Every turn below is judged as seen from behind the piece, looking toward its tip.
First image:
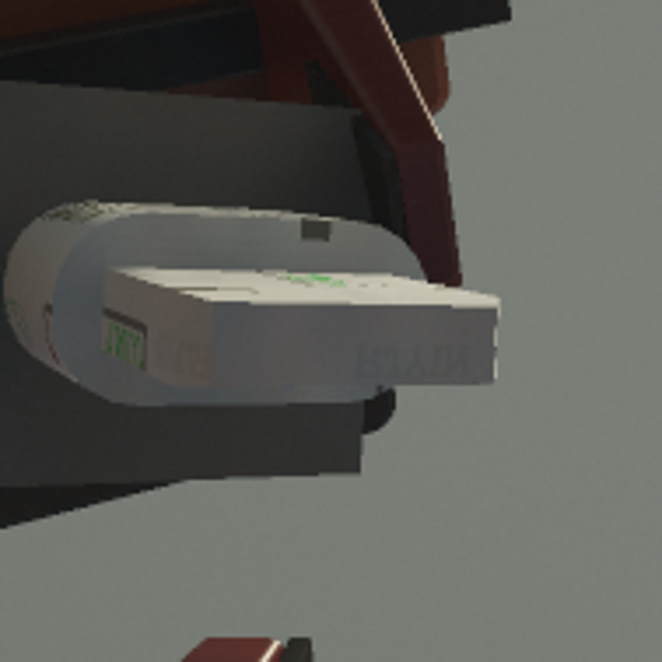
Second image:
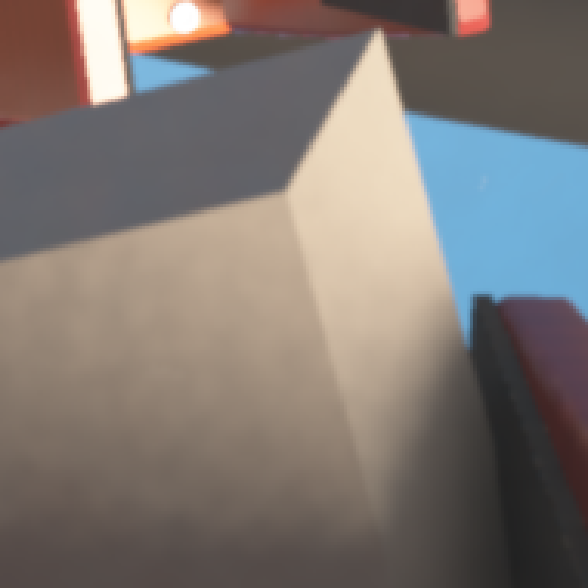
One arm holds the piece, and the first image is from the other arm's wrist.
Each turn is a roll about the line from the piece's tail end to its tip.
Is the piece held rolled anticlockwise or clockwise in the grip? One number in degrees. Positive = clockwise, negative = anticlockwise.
-16
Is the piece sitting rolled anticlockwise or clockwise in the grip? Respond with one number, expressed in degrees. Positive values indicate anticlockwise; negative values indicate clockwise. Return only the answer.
16
